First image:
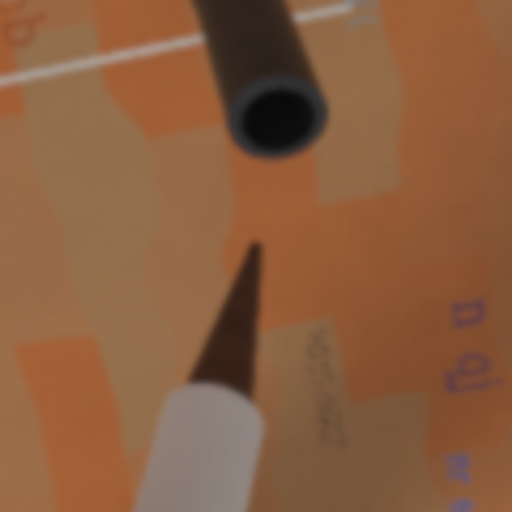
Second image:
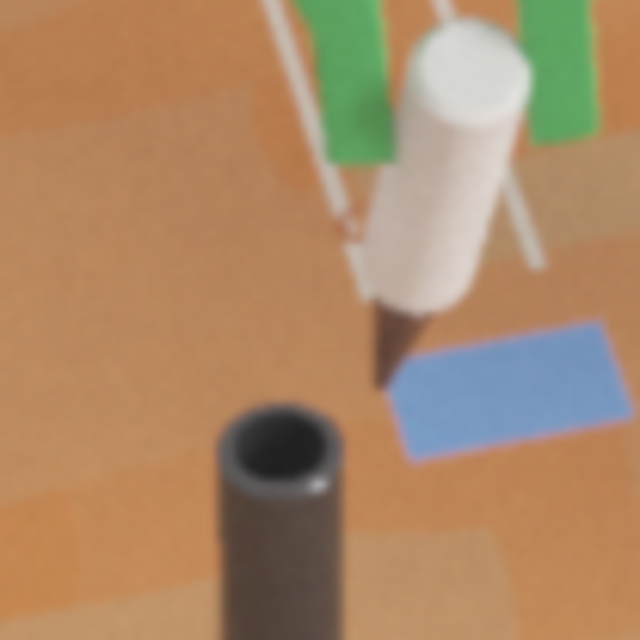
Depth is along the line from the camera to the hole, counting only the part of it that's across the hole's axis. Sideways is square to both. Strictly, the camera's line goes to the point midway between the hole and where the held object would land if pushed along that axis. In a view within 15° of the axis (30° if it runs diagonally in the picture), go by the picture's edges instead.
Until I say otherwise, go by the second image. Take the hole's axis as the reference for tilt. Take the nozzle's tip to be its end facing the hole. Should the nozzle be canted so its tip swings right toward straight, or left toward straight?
Right
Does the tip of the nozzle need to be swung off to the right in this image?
Yes.
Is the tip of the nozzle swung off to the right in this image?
No.
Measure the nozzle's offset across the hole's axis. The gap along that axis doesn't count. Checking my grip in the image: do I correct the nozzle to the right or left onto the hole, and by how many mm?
Left, 10.4 mm
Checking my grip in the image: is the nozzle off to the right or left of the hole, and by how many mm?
Right, 10.4 mm
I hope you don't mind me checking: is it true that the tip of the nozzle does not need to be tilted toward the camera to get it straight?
No
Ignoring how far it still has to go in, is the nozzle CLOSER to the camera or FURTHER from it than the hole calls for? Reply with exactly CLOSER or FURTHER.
CLOSER
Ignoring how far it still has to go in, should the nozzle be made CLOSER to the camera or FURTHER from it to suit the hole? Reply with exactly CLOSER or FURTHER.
FURTHER
